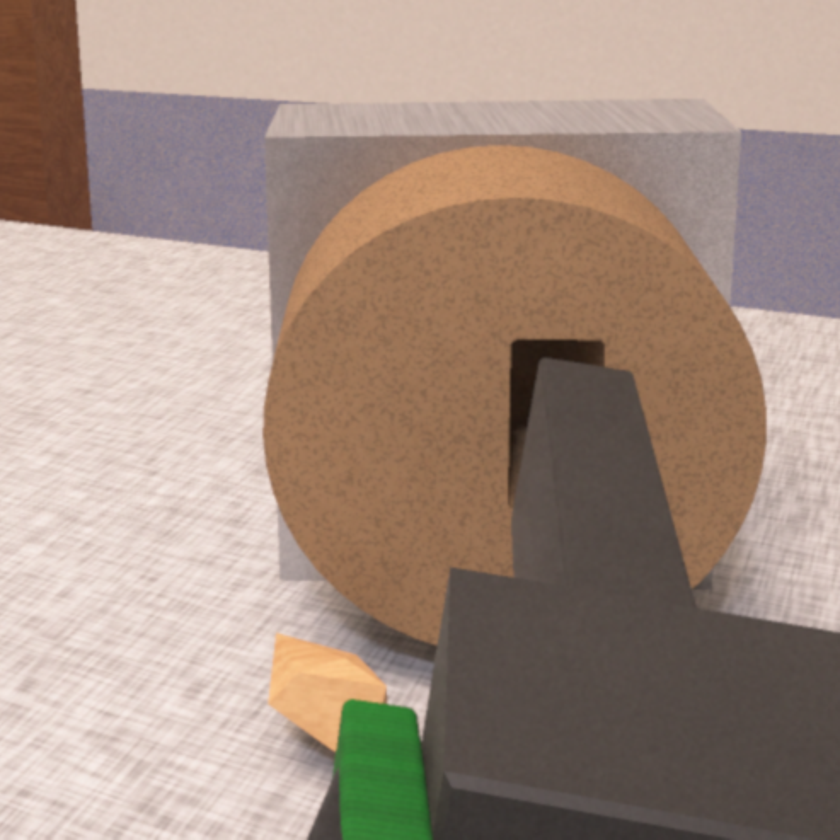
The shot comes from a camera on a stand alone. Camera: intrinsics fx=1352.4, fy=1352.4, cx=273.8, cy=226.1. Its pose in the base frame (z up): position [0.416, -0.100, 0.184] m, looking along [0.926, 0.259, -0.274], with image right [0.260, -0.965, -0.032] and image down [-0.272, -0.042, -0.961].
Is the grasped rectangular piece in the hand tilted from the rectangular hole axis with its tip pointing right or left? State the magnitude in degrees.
right, 3 degrees

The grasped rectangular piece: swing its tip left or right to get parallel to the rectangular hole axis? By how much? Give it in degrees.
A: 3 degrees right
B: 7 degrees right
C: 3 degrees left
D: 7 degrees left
C

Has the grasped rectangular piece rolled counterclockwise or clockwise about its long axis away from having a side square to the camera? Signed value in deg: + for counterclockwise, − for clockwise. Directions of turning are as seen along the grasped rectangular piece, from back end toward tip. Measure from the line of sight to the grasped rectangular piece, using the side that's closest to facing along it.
-17
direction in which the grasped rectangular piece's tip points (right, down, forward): [0.14, -0.30, 0.94]
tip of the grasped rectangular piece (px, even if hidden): [570, 447]

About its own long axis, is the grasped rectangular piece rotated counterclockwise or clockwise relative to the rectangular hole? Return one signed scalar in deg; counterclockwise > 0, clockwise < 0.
-8

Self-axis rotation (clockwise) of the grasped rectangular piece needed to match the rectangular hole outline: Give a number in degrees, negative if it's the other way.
-8
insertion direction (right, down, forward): [0.09, -0.28, 0.96]
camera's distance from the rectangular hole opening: 29.0 cm
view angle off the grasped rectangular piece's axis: 27 degrees

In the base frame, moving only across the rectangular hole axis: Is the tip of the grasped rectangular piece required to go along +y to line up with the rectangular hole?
yes
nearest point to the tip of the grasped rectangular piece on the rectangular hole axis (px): [561, 449]
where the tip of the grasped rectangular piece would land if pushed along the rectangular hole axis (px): [564, 424]

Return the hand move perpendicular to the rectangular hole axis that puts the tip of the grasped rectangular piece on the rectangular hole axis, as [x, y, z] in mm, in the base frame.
[-0.3, 1.7, -0.3]
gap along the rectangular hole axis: 11 mm

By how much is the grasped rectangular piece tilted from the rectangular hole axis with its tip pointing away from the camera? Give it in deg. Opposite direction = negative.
-1

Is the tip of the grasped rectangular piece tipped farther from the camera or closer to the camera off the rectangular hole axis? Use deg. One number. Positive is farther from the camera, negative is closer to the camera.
-1
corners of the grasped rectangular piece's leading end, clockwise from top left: [544, 360], [628, 373], [595, 532], [515, 519]

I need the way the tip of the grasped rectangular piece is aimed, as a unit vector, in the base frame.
[0.99, 0.12, 0.03]
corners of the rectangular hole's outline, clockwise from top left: [510, 339], [605, 339], [599, 509], [507, 508]
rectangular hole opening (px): [555, 425]
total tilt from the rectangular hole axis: 3 degrees
